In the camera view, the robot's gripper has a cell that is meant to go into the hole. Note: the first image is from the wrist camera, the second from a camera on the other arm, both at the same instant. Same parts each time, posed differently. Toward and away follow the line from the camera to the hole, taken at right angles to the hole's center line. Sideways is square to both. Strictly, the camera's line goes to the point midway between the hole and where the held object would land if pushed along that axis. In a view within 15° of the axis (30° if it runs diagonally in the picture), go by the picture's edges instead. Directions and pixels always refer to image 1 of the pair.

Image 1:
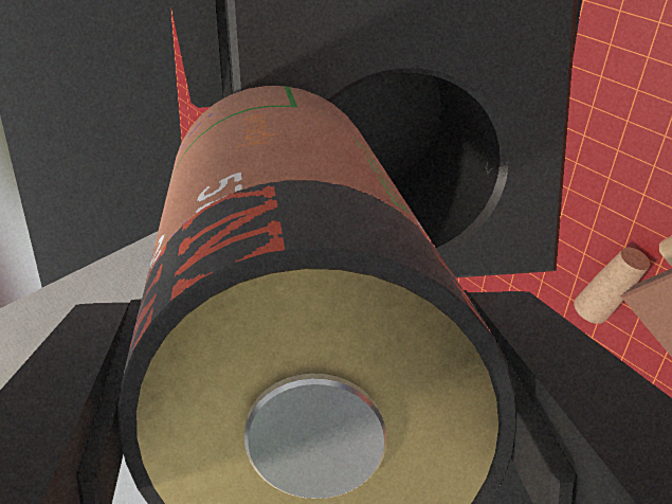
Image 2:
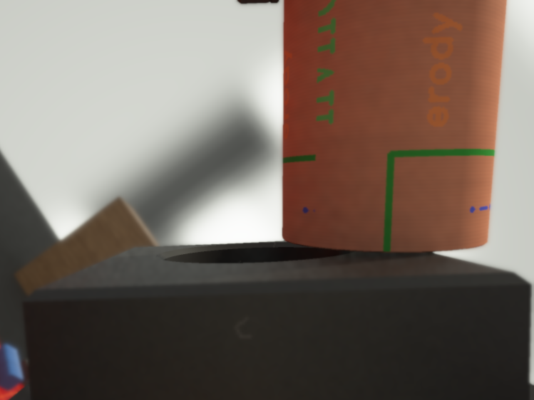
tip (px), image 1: (271, 181)
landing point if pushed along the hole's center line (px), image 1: (271, 179)

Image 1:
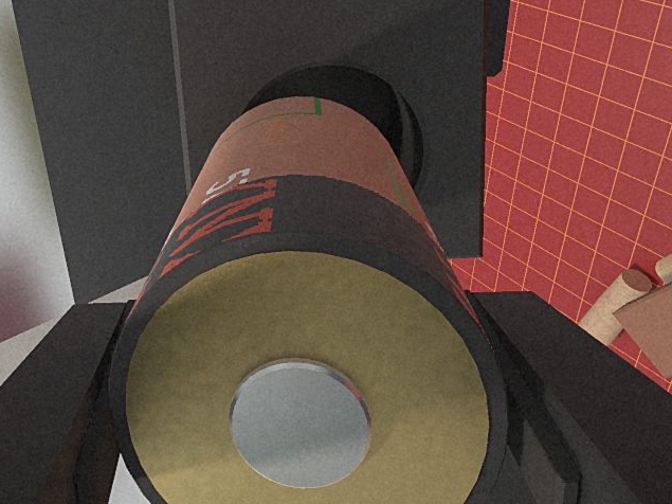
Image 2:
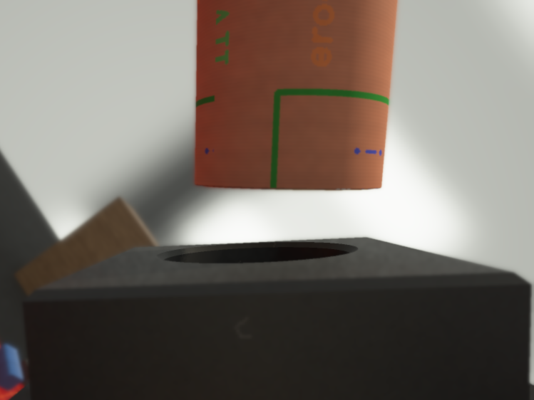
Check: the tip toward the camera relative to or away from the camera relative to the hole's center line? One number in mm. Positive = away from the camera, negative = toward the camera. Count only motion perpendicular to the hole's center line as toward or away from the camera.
1
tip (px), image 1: (300, 193)
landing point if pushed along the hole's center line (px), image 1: (296, 170)

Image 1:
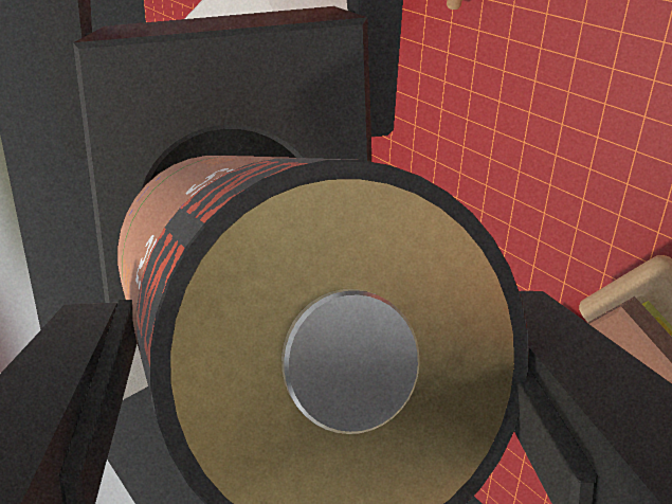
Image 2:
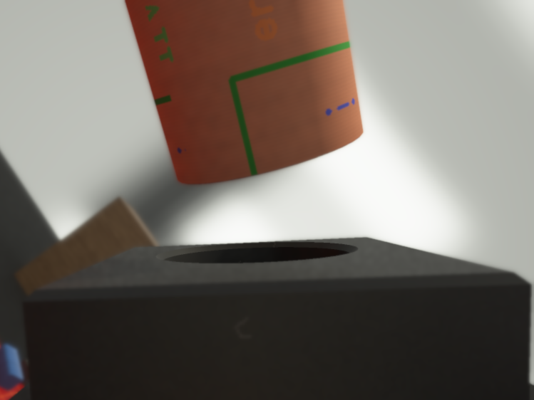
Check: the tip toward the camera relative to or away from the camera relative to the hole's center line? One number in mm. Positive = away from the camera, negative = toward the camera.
1
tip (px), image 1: (215, 252)
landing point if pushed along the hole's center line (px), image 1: (215, 217)
